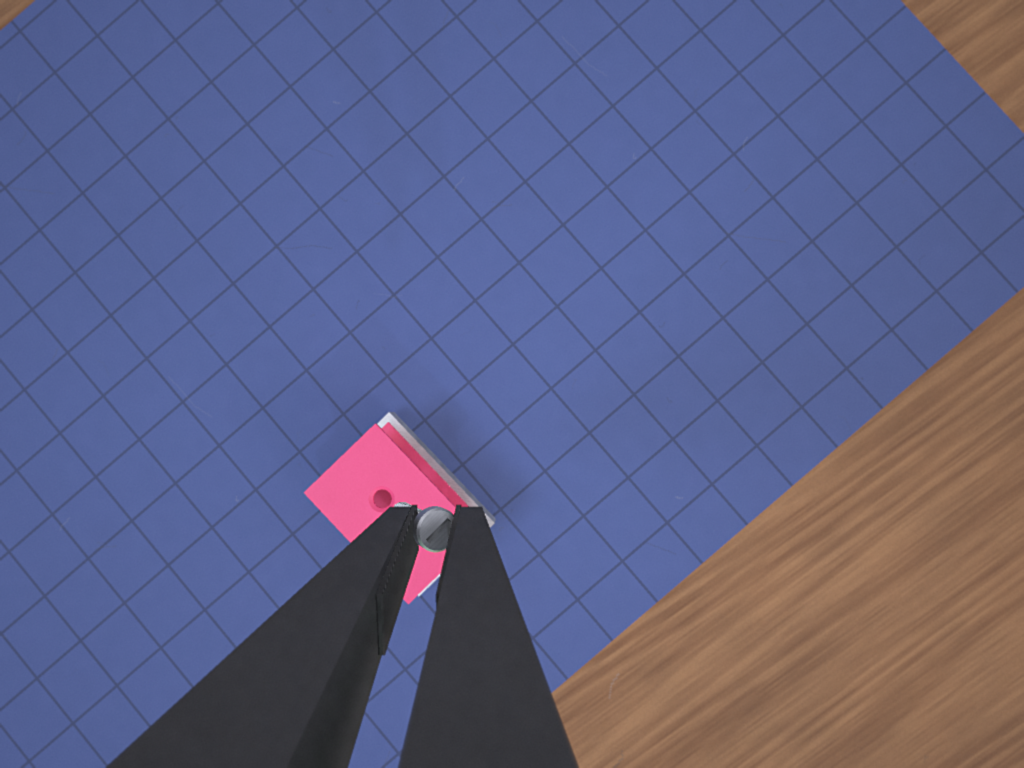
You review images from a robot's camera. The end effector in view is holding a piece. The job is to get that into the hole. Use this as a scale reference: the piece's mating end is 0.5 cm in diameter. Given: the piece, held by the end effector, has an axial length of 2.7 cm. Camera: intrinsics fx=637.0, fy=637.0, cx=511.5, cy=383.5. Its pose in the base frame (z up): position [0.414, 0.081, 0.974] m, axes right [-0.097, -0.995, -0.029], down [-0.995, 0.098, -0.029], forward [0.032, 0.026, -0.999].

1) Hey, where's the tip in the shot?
(401, 511)
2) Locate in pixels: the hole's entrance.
(381, 499)
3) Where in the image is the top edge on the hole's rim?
(381, 489)
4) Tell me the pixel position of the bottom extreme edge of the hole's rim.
(381, 508)
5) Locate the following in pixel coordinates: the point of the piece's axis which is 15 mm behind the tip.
(420, 521)
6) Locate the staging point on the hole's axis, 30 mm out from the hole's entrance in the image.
(354, 517)
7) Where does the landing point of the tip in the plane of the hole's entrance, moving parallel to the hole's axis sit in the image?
(422, 493)
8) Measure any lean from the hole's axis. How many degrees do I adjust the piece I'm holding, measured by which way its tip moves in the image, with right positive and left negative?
28°
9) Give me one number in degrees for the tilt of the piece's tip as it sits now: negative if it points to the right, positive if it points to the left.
+28°
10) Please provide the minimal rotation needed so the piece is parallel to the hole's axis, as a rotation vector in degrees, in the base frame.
[-28, 3, 0]
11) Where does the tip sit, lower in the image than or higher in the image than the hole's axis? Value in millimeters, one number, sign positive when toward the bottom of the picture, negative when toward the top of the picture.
-1.8
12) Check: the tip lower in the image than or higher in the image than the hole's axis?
higher
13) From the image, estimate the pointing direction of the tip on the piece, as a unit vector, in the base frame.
[0.05, 0.47, -0.88]
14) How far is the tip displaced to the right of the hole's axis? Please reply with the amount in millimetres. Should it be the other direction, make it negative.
12.3
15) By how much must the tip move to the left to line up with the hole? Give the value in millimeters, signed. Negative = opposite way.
12.3
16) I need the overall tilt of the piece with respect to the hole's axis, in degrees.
28
